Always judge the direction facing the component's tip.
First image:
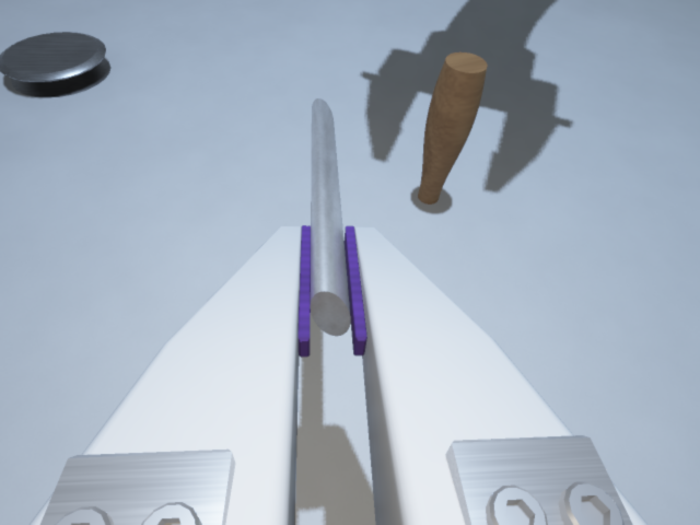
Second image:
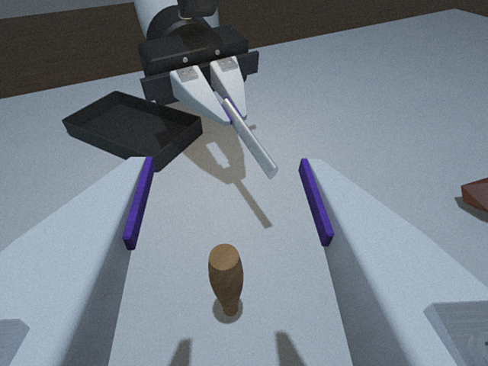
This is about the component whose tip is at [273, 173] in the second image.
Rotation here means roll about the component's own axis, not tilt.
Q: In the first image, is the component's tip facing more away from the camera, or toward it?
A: Away
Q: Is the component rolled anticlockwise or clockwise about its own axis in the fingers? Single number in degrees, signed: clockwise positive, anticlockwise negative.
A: +16
